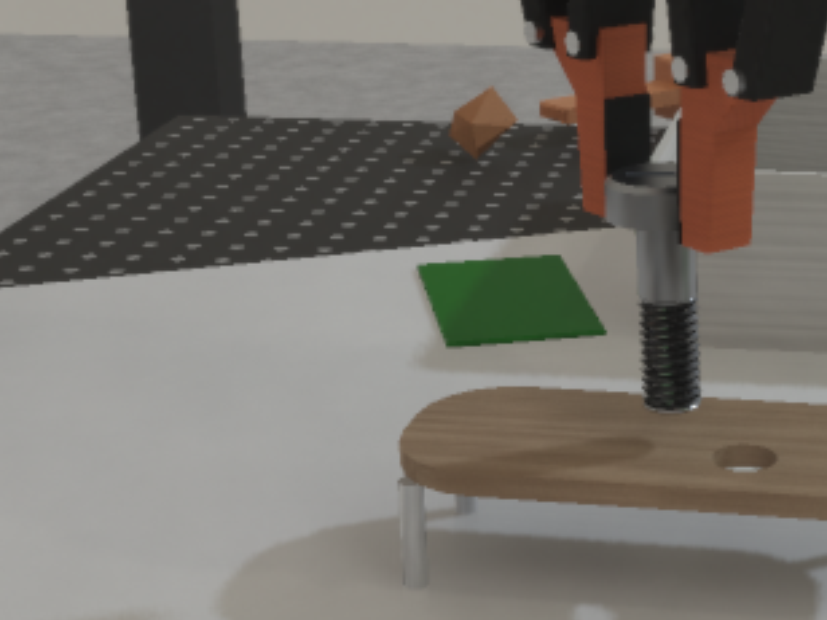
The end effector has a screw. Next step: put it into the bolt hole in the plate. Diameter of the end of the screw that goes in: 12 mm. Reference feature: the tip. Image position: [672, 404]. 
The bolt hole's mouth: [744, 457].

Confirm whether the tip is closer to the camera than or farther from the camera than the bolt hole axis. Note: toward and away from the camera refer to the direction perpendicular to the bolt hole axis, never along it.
farther
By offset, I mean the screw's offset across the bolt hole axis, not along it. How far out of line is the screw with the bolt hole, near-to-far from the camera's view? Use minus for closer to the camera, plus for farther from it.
+10 mm
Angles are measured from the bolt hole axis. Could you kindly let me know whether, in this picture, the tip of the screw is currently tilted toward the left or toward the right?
The tip is tilted toward the right.
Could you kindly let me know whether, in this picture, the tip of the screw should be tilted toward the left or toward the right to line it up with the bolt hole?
The tip should be tilted toward the left.
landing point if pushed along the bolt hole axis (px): [672, 439]
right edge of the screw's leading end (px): [701, 404]
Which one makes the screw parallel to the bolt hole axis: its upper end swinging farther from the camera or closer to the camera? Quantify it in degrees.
closer, 1 deg
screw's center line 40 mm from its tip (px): [665, 209]
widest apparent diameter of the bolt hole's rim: 67 px
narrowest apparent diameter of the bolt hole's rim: 27 px
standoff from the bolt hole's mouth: 7 mm
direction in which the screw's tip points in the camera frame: [0.02, 0.95, 0.32]
